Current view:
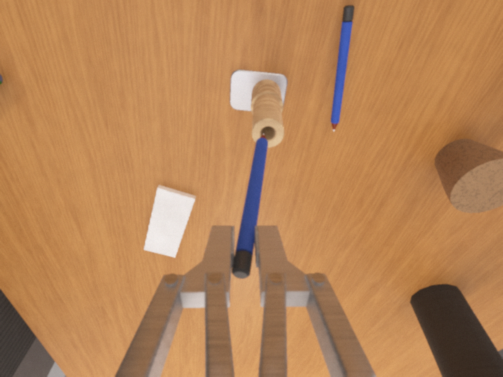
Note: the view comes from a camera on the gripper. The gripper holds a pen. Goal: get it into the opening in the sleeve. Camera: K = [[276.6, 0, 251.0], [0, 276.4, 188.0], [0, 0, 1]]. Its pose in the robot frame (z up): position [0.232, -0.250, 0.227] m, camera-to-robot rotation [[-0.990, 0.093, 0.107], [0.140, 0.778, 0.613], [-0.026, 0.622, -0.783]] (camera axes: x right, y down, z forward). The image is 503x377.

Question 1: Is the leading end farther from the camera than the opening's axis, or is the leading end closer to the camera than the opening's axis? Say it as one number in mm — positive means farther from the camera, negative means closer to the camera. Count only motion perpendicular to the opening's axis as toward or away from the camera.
-2
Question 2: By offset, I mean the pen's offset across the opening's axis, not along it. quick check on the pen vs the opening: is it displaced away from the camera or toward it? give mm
toward the camera, 2 mm
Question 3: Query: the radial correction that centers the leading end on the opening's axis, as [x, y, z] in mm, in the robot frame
[-2.8, 1.9, 0.0]
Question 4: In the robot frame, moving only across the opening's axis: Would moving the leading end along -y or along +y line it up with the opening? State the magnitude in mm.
+y, 2 mm
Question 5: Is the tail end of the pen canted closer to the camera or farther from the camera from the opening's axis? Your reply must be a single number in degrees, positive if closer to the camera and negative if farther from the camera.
-6.4
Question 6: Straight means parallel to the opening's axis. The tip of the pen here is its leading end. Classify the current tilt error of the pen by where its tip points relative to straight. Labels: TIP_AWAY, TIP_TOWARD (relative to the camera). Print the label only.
TIP_TOWARD
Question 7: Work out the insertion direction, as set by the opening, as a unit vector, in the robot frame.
[0.00, 0.00, -1.00]
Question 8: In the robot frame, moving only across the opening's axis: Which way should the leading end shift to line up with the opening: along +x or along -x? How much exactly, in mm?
-x, 3 mm
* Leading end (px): (263, 133)
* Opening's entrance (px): (268, 133)
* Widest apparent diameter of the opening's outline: 15 px
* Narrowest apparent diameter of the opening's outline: 14 px
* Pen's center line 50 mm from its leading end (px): (254, 187)
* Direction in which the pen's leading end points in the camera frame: [0.12, -0.70, 0.70]
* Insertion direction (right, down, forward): [0.03, -0.62, 0.78]
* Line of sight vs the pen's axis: 34.3°
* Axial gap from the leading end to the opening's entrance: 3 mm
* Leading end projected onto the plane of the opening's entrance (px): (263, 131)
